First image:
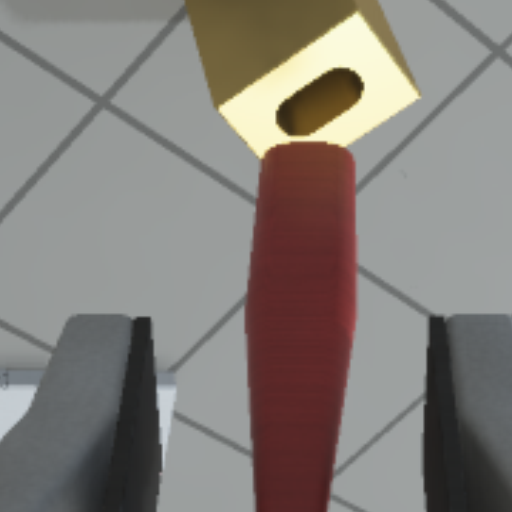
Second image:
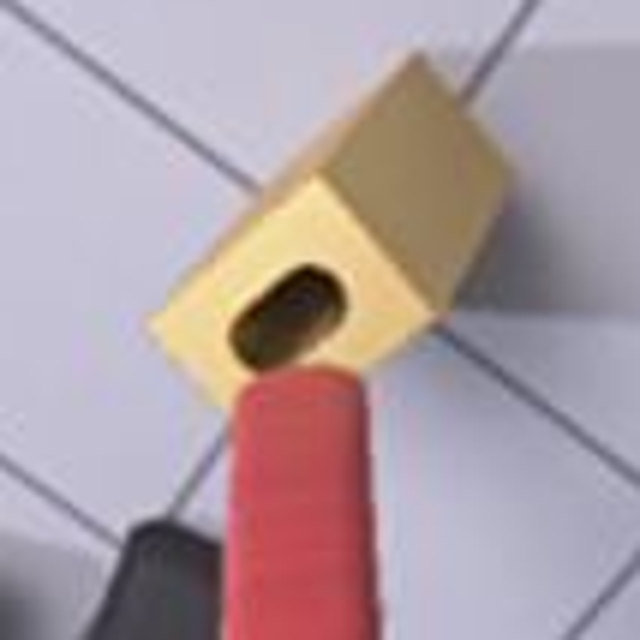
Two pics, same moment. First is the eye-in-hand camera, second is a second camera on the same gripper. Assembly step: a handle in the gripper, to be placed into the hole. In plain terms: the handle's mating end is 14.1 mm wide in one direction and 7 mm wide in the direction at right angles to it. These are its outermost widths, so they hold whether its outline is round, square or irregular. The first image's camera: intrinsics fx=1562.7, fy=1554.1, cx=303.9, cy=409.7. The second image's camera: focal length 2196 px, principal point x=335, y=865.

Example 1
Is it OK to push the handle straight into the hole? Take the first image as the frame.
No. Tilt the handle's tail end 8.8 degrees right and 12.6 degrees away from the camera, pivoting on its leading end. Twist it 33.5 degrees counterclockwise, as seen from its tail end. Shift the handle 4 mm right and 3 mm away from the camera. Then slide it straight in.
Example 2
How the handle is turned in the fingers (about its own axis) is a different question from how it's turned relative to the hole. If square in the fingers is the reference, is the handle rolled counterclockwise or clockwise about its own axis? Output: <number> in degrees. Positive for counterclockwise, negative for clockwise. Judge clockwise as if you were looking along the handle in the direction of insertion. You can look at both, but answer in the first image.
0.0
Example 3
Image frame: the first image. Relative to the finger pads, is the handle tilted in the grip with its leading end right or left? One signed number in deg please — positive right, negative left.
0.9
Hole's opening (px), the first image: x=319, y=102
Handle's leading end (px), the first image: x=308, y=154
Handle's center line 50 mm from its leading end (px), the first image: x=300, y=325
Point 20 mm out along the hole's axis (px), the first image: x=346, y=173
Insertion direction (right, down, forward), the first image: [-0.19, -0.67, 0.71]
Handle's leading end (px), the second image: x=299, y=383
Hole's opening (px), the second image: x=287, y=321
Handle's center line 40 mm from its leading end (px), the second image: x=301, y=599
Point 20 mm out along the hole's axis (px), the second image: x=241, y=386
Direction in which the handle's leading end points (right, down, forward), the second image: [-0.02, -0.65, 0.76]
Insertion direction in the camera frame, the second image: [0.22, -0.53, 0.82]
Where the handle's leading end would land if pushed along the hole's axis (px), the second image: x=334, y=331
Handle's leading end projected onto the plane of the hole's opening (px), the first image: x=288, y=97
